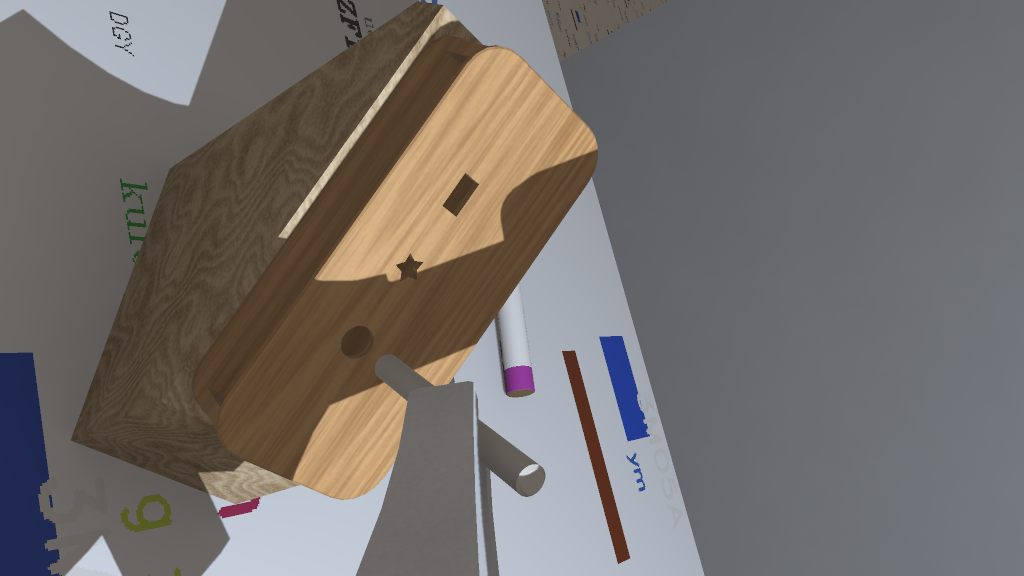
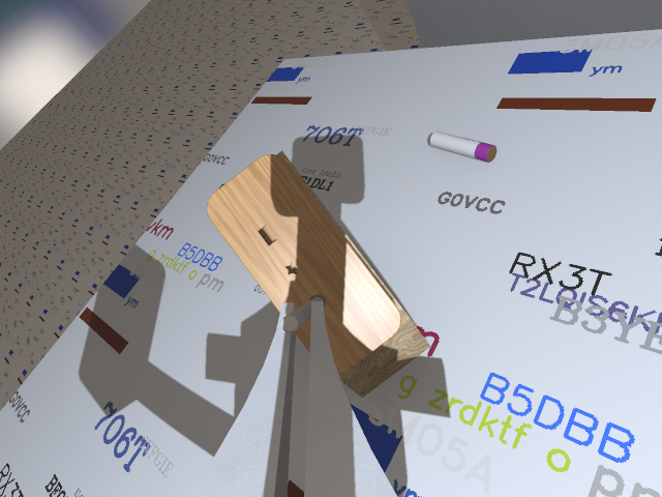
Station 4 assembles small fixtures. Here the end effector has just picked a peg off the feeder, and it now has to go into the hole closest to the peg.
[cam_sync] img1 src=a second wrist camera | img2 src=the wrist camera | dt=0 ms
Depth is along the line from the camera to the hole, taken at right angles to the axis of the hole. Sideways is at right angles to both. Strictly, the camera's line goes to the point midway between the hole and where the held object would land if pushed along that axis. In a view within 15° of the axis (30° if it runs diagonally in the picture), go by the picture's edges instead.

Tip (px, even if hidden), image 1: [385, 365]
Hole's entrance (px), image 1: [357, 342]
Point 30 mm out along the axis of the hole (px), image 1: [432, 411]
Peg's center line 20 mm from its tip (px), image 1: [436, 406]
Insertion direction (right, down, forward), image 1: [-0.54, -0.32, 0.78]
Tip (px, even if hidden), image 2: [318, 303]
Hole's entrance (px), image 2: [317, 302]
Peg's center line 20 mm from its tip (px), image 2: [308, 310]
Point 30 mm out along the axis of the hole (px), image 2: [310, 312]
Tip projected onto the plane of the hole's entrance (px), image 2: [319, 300]
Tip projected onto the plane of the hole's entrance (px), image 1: [362, 344]
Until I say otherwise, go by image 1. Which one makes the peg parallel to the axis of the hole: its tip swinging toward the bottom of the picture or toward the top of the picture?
Up
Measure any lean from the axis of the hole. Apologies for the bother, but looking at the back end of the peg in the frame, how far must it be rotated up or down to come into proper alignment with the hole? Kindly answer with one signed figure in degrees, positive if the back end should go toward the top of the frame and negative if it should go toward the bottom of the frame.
-2°
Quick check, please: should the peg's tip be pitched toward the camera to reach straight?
Yes
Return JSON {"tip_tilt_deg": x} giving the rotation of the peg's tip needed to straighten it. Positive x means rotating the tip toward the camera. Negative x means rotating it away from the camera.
{"tip_tilt_deg": 4}
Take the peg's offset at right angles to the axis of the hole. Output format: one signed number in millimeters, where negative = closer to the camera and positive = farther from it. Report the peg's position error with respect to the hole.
1.2
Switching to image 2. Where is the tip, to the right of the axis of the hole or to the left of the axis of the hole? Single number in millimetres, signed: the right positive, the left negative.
0.9
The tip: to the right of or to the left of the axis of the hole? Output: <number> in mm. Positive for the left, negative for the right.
-0.9
